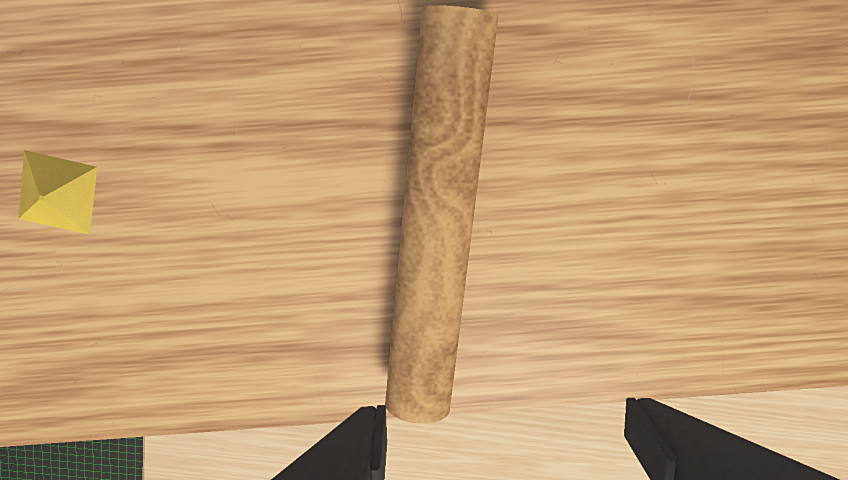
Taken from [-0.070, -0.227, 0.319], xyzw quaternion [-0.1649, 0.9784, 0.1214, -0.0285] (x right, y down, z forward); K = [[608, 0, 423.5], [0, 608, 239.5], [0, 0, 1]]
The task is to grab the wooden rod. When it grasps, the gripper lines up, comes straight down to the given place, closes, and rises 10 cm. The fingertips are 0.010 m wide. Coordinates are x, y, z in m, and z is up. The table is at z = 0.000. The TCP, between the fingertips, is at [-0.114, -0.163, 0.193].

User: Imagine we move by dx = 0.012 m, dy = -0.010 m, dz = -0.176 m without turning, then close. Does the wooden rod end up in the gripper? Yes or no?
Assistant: Yes
